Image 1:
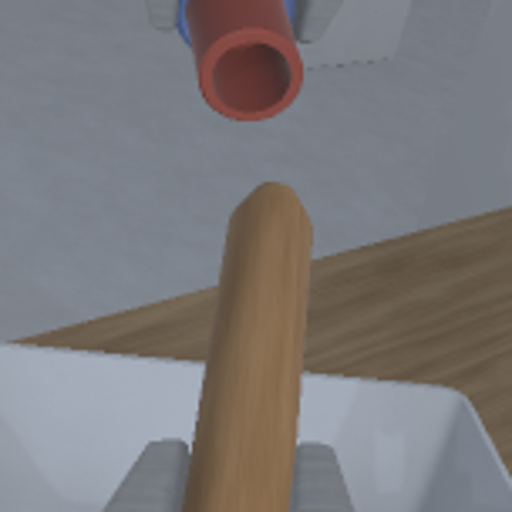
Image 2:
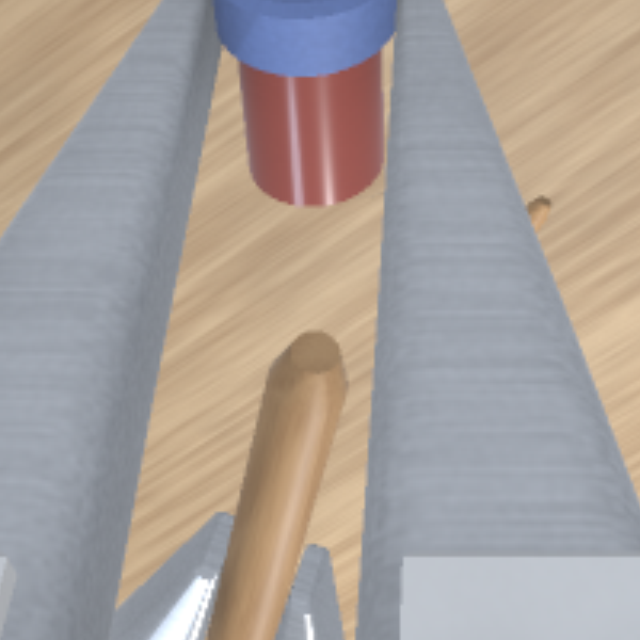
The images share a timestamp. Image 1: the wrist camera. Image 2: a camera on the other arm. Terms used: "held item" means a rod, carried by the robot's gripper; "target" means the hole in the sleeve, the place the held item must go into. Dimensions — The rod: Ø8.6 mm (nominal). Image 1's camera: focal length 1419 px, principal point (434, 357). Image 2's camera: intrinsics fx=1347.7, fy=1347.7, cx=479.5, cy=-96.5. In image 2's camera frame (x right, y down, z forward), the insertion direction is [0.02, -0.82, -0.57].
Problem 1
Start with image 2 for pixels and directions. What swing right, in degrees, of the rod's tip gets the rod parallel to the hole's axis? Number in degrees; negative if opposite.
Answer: -12

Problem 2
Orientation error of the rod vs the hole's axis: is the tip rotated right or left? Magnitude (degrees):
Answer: Right, 12 deg

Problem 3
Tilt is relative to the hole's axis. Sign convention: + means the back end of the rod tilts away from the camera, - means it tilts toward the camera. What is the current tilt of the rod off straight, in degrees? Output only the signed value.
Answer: +2

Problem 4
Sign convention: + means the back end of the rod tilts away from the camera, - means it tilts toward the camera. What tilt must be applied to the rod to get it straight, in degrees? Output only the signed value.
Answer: -2

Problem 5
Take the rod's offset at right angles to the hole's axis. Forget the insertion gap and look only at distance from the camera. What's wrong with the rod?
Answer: Too close to the camera.

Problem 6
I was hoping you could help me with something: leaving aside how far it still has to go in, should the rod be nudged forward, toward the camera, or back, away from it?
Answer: back
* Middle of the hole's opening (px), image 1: (251, 78)
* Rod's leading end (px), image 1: (274, 202)
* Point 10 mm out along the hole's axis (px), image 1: (262, 123)
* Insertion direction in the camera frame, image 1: [-0.22, -0.65, 0.73]
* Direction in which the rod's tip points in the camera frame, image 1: [-0.02, -0.64, 0.77]
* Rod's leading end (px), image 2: (315, 351)
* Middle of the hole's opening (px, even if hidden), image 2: (316, 159)
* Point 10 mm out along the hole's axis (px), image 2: (321, 232)
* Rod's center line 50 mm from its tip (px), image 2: (251, 598)
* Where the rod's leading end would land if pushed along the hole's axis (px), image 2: (302, 165)
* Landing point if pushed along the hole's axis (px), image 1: (242, 70)
